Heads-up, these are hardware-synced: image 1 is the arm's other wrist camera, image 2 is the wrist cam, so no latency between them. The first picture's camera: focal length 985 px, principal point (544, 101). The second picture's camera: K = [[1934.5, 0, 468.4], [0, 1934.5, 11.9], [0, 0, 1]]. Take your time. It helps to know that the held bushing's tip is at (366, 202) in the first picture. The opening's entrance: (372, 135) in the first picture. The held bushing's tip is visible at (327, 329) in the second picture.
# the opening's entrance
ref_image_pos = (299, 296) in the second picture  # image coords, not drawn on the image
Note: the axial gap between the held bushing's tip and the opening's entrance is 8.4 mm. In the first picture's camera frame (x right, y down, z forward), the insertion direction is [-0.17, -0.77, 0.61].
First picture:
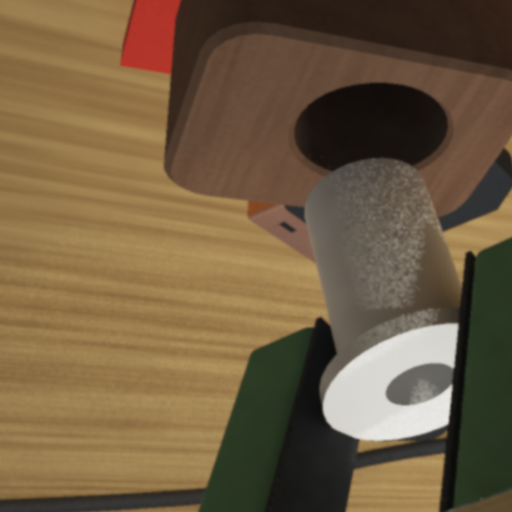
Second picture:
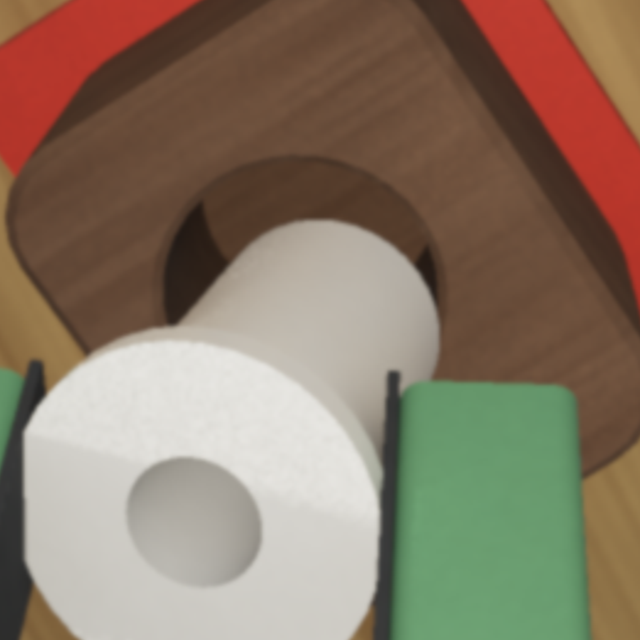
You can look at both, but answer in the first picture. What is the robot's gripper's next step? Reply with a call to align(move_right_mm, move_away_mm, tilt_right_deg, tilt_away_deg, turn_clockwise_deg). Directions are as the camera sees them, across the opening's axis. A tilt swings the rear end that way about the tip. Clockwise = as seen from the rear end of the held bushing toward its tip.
align(1.4, -2.2, -9, 8, 0)
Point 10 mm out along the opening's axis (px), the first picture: (378, 202)
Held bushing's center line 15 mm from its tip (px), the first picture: (395, 299)
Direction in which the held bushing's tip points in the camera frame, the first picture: [-0.34, -0.66, 0.67]
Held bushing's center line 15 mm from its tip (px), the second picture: (257, 429)
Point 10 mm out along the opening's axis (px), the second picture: (288, 353)
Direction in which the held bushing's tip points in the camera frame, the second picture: [0.20, -0.23, 0.95]
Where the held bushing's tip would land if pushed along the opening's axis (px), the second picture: (334, 283)
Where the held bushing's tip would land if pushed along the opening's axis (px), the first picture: (362, 147)
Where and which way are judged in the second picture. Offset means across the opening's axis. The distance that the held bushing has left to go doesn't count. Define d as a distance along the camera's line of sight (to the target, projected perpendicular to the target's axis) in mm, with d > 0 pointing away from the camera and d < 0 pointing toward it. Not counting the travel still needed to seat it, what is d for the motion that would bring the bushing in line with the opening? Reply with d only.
1
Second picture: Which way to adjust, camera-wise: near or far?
Far.
